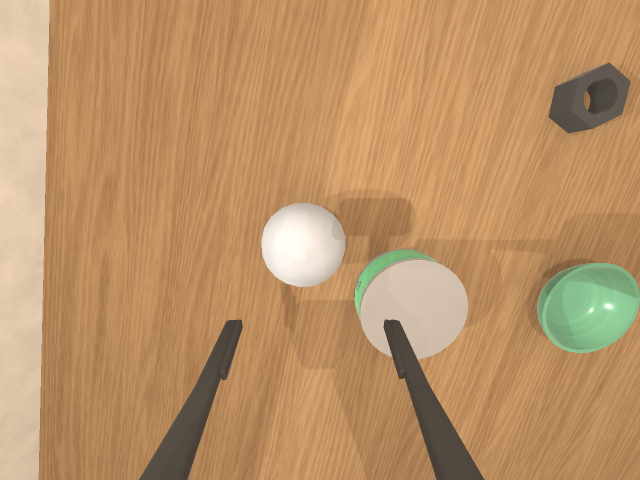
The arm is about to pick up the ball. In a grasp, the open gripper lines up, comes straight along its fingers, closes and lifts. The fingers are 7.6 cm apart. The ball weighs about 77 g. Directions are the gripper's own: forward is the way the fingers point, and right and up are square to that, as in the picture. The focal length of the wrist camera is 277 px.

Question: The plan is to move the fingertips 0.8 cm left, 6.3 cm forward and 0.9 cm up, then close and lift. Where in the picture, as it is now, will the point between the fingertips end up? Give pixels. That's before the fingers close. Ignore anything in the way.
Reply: (303, 250)

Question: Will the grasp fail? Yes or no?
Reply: No

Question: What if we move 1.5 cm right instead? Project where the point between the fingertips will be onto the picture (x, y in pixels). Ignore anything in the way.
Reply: (341, 322)

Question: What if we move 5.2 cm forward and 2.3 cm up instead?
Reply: (314, 240)
